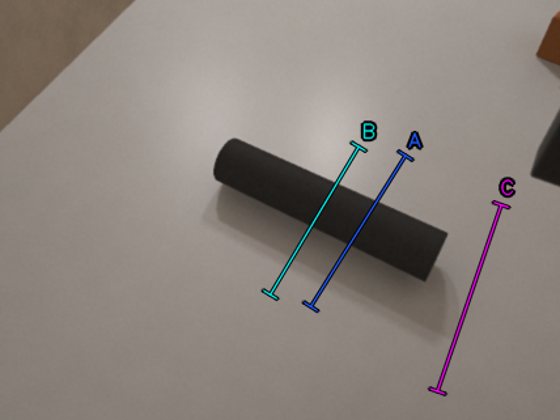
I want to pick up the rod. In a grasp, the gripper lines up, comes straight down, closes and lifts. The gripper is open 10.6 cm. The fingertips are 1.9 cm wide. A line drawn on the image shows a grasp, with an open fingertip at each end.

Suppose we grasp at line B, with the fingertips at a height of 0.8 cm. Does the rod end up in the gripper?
Yes
